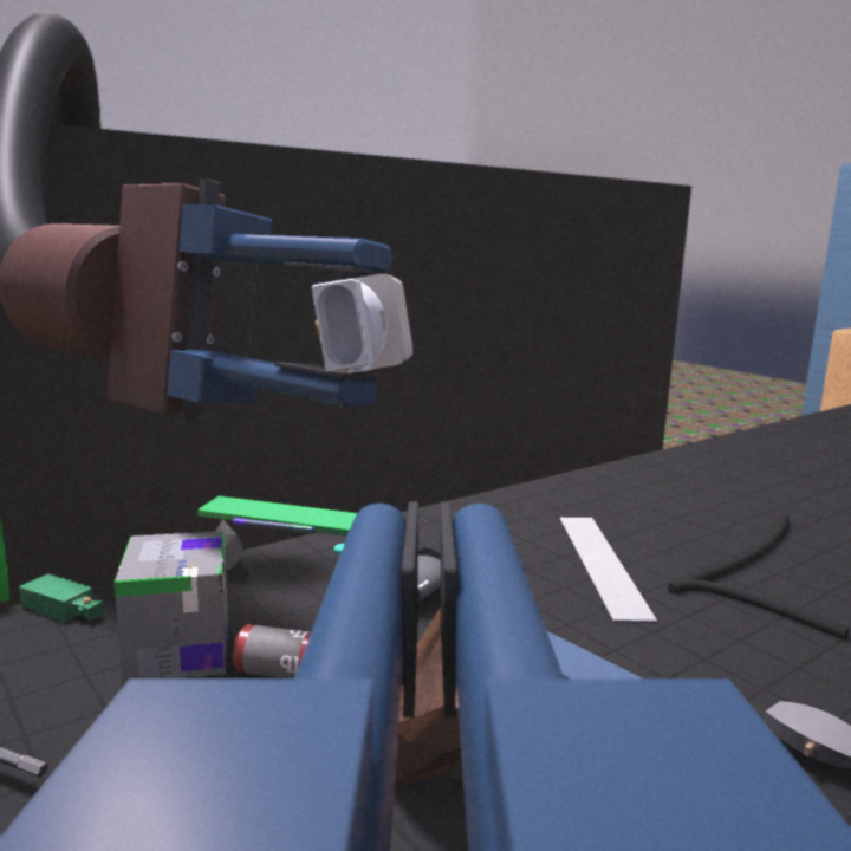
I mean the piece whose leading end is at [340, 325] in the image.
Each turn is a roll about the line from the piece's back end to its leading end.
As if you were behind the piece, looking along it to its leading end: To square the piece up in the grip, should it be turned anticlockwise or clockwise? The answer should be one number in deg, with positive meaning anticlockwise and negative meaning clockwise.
16
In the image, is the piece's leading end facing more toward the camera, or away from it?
toward
